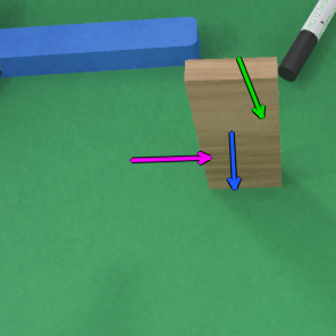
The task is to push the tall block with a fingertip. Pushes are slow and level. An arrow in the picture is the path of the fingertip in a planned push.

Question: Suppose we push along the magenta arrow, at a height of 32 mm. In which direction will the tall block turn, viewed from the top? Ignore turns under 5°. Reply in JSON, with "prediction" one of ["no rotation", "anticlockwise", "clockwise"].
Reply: {"prediction": "no rotation"}
